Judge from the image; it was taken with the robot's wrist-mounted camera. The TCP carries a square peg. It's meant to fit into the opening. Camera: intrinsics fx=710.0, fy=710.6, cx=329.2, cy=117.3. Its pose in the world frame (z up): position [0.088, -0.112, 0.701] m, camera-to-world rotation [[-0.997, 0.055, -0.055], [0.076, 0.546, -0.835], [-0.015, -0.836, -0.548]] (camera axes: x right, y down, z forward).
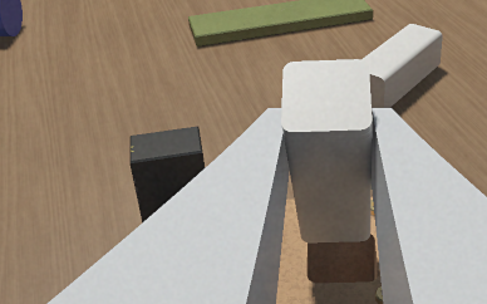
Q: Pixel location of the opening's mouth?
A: (341, 256)
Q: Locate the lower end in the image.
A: (335, 210)
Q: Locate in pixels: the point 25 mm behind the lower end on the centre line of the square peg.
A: (331, 160)
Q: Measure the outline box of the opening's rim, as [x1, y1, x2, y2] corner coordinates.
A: [306, 232, 379, 283]
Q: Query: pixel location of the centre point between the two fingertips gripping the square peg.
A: (329, 139)
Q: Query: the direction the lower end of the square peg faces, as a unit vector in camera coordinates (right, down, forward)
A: [0.04, 0.58, 0.82]
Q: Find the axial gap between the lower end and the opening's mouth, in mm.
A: 16.6 mm
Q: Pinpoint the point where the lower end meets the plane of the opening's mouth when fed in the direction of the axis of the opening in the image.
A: (335, 256)
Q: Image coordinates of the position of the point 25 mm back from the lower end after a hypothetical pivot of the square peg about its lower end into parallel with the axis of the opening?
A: (333, 131)
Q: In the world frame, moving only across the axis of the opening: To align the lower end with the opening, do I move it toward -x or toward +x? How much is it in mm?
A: -x, 1.7 mm
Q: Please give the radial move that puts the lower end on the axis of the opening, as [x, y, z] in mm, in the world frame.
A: [-1.7, 0.2, 0.0]
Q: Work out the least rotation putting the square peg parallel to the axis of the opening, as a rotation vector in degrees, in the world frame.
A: [21, -3, 0]
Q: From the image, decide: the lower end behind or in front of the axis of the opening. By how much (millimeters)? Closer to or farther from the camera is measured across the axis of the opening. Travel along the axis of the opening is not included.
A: 0.0 mm
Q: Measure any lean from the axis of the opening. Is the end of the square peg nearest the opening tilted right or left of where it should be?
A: right
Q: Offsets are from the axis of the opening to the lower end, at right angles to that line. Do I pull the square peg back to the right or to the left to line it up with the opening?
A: right
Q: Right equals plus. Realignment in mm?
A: 1.7 mm
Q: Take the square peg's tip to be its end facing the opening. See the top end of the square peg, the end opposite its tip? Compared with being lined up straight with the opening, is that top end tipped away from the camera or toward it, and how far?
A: Toward the camera, 21 degrees.
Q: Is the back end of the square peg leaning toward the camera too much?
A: Yes
